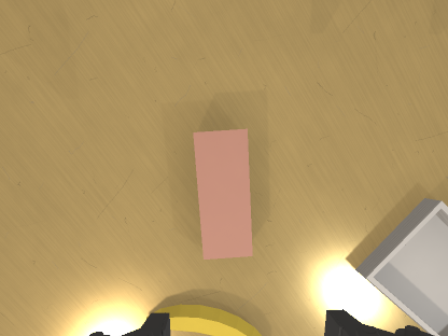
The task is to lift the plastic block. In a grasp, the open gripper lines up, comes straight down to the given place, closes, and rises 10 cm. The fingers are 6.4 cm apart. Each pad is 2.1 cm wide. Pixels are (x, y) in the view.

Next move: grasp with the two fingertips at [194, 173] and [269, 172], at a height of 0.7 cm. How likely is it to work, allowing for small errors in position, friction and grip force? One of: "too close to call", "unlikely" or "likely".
likely
